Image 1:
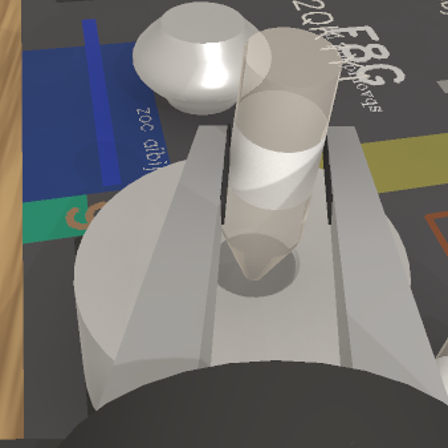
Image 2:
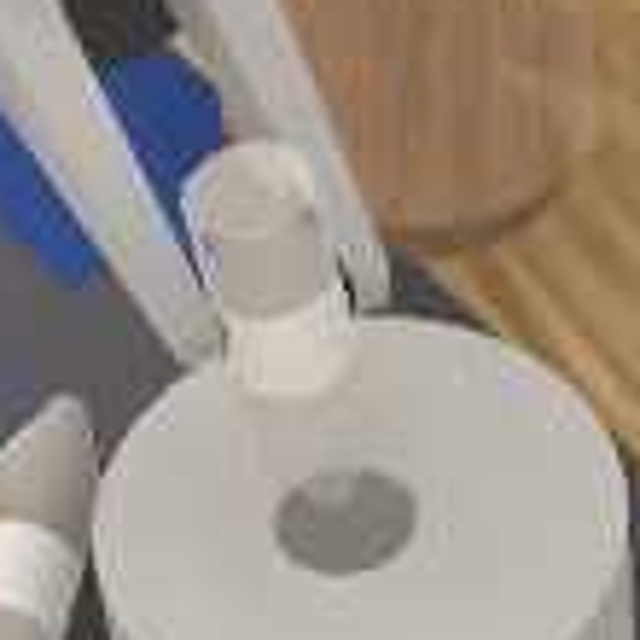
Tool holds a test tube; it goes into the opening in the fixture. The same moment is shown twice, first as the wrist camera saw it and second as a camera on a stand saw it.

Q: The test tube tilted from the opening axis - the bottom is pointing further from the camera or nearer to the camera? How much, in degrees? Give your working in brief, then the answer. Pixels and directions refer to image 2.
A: Bottom at [334, 496]
50 mm back along its center line: [274, 283]
If it were straight, that would be at [305, 290]
The difference has a component of 12.1 px further from the camera
At about 4.75 px/mm, that's 12.1 / 4.75 = 2.5 mm
Its back end leans asin(2.5 / 50) = 3° that way, so its bottom points nearer to the camera
Final answer: nearer, 3 deg

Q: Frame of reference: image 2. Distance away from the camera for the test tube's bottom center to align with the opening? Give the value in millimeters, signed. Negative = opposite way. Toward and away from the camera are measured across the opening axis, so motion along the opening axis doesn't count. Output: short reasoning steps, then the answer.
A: Image 2: bottom at [334, 496], opening at [345, 516]
Image 1: bottom at [253, 272], opening at [253, 261]
Let g be the gap along the axis, d the offset away from image 2's camera, and s the offset to the right in image 2
s ≈ -1.3 mm
In image 2 it looks 3.5 mm out along the axis: 0.64 g + 0.77 d = 3.5
In image 1 it looks -2.9 mm out along the axis: 0.69 g - 0.7 d + 0.2 s = -2.9
Solving: g = 0.4 mm, d = 4.2 mm
Final answer: -4.2

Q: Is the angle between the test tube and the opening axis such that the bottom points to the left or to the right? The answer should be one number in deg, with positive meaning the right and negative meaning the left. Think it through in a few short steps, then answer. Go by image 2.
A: Bottom at [334, 496]
50 mm back along its center line: [274, 283]
If it were straight, that would be at [305, 290]
The difference has a component of 30.7 px to the left
At about 6.46 px/mm, that's 30.7 / 6.46 = 4.8 mm
Its back end leans asin(4.8 / 50) = 6° that way, so its bottom points to the right
Final answer: +6
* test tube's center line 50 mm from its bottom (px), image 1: [279, 128]
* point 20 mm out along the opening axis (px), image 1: [257, 204]
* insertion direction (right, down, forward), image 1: [-0.07, 0.83, 0.55]
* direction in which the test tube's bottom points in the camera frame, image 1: [-0.15, 0.78, 0.61]
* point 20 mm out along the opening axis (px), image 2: [334, 437]
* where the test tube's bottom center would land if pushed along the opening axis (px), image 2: [334, 498]
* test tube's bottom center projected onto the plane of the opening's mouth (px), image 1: [253, 273]
